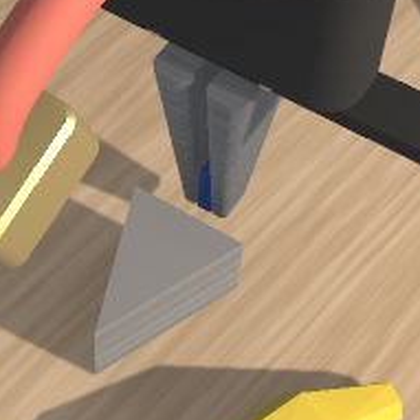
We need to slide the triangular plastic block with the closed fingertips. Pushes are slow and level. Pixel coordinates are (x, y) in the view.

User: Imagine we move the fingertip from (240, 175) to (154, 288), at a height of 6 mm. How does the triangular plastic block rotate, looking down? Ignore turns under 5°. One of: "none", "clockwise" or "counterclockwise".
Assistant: none
